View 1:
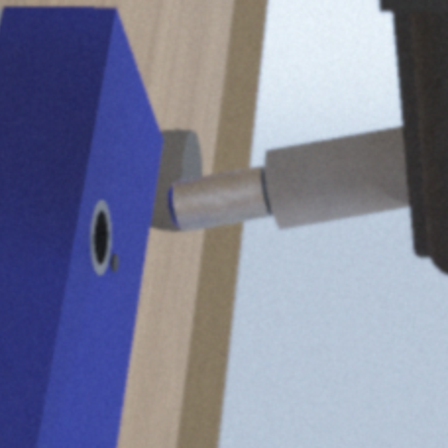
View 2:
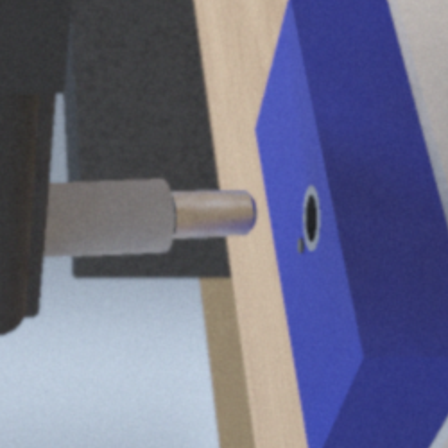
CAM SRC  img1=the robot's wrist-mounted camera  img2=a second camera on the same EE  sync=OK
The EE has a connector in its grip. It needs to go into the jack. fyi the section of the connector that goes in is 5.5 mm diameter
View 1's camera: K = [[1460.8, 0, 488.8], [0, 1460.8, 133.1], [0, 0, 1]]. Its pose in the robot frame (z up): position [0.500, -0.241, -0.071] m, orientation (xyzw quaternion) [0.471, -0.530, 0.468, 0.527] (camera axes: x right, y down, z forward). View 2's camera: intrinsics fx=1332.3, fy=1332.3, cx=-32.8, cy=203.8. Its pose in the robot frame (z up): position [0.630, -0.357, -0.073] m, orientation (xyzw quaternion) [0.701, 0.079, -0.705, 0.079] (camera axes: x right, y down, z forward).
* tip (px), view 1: (173, 207)
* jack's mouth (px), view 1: (100, 237)
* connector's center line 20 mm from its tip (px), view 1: (358, 174)
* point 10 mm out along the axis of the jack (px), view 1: (193, 237)
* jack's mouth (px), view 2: (311, 218)
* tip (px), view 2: (251, 212)
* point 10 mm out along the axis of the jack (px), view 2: (229, 218)
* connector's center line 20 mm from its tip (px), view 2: (88, 218)
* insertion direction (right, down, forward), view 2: [1.00, 0.00, -0.01]
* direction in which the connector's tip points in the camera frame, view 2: [0.99, -0.04, 0.17]
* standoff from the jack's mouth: 0.008 m
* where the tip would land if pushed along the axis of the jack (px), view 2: (319, 212)
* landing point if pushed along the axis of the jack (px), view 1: (95, 207)

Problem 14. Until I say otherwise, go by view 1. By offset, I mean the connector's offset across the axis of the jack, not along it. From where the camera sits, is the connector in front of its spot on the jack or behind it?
in front

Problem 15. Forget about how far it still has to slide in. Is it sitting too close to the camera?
Yes

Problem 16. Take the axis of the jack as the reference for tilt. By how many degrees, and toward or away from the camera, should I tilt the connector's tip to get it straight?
1.9 degrees, toward the camera.

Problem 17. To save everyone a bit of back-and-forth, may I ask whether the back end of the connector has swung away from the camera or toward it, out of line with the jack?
Toward

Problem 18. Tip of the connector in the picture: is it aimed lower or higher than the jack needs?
lower

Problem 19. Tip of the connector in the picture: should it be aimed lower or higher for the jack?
higher

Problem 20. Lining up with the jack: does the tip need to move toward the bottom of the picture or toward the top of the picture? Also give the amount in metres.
down, 0.003 m

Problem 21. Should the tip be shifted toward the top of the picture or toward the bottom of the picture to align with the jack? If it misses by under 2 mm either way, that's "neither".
down

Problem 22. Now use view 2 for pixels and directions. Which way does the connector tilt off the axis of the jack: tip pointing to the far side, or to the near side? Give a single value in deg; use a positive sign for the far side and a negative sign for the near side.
10.0
